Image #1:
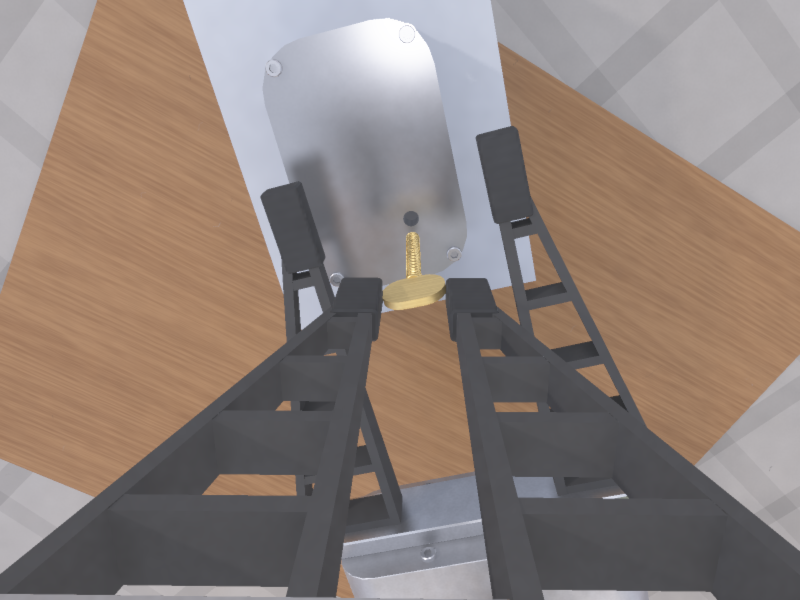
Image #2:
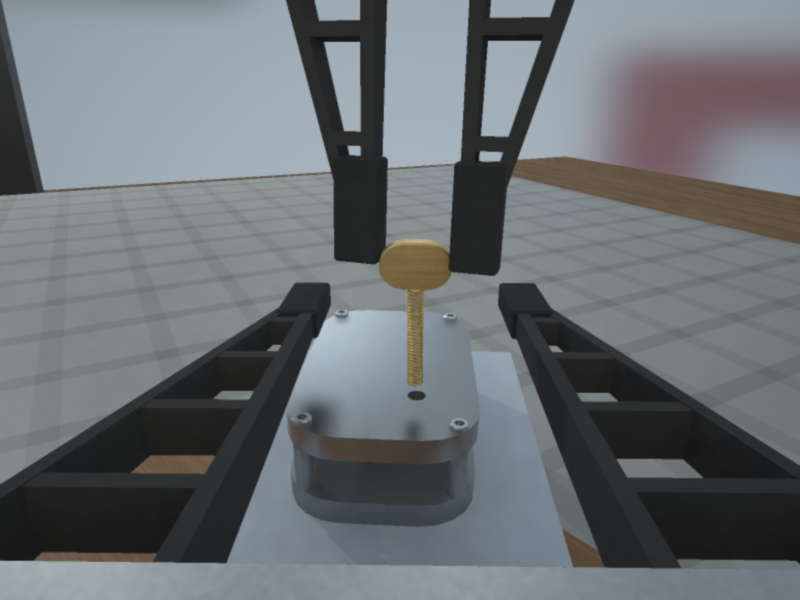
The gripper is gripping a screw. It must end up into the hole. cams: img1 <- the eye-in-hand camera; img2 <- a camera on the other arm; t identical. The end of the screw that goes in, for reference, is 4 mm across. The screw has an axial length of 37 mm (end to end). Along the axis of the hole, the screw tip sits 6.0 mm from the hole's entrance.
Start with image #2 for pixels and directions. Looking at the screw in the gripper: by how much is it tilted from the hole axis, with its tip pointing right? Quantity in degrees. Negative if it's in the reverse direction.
1.0
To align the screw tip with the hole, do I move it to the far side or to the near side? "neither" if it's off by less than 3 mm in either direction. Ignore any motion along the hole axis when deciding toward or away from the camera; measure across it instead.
far side
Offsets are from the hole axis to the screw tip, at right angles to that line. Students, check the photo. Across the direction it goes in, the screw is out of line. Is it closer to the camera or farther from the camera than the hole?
Closer
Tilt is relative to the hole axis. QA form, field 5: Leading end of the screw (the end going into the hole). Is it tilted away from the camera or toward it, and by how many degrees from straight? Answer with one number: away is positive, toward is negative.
6.4°
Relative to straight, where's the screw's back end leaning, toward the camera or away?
It's leaning toward the camera.
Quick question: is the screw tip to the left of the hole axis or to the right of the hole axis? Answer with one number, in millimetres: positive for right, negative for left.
0
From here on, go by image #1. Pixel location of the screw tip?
(412, 237)
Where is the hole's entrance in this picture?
(411, 218)
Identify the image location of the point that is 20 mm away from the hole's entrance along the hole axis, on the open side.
(411, 240)
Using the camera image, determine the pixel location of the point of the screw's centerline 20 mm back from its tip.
(413, 270)
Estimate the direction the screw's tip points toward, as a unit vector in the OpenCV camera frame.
[0.00, -0.51, 0.86]
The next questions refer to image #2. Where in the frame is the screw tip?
(415, 382)
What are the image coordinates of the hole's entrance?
(416, 395)
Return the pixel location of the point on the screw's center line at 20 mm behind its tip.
(415, 310)
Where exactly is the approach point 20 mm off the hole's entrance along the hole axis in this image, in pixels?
(418, 323)
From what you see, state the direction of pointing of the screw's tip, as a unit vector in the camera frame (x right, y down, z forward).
[0.01, 0.88, 0.47]
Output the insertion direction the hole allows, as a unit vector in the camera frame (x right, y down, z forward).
[-0.02, 0.93, 0.37]
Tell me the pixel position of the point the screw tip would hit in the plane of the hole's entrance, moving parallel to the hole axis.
(414, 403)
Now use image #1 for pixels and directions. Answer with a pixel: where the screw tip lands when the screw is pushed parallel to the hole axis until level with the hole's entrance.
(412, 231)
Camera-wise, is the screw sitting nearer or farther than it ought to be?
farther
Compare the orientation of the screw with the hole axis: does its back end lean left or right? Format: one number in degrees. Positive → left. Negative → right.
-0.4
